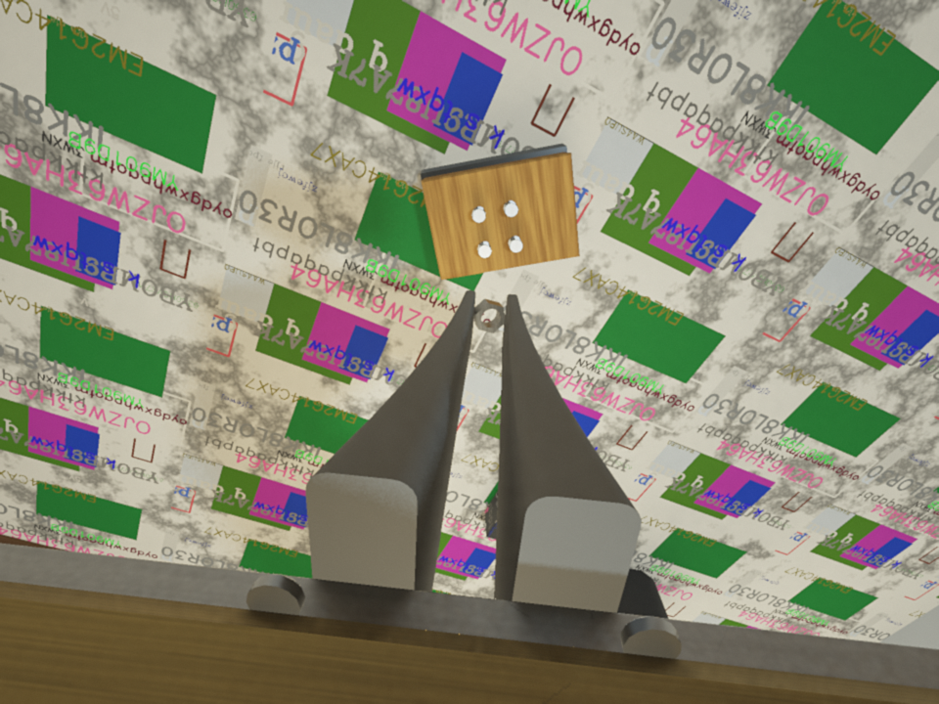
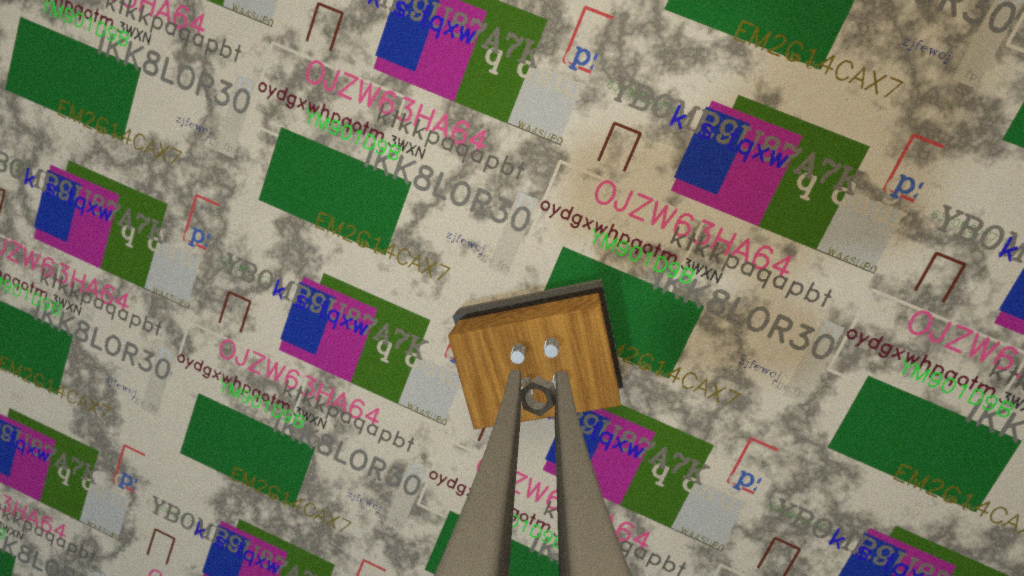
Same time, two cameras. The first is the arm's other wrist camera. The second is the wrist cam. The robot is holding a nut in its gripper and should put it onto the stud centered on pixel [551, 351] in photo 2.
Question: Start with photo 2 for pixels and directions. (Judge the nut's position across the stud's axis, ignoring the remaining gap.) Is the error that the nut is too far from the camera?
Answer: No
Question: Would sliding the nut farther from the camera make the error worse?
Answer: No
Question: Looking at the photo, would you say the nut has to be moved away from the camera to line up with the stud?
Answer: Yes
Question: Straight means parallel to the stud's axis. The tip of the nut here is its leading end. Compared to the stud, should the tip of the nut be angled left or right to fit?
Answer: Left.
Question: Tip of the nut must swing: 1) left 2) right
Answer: 1
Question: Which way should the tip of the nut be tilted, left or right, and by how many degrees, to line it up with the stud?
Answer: Left, 14 degrees
